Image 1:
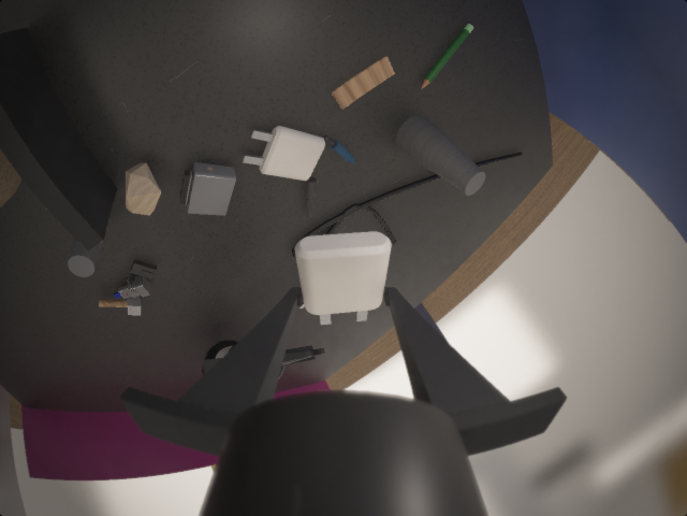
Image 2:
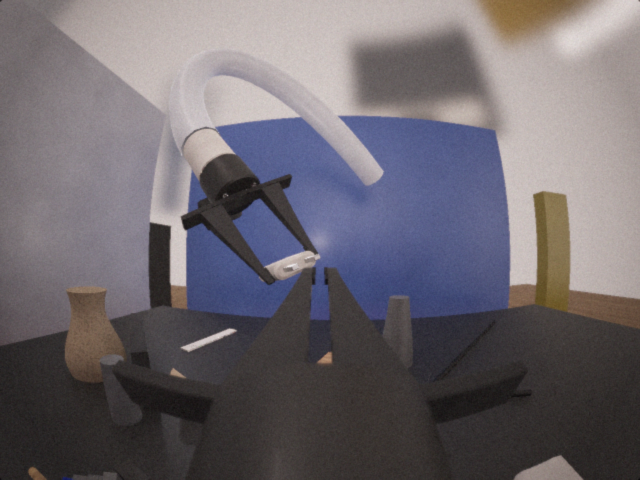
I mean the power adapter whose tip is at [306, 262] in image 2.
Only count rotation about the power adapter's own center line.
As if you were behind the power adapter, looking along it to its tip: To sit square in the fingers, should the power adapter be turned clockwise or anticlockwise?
clockwise
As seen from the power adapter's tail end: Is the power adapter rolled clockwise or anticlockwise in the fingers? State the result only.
anticlockwise
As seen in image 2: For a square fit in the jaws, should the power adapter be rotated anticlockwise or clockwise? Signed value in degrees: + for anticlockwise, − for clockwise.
6.5
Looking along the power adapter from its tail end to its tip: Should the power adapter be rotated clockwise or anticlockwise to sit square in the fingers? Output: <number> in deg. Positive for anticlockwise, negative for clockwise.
-6.5
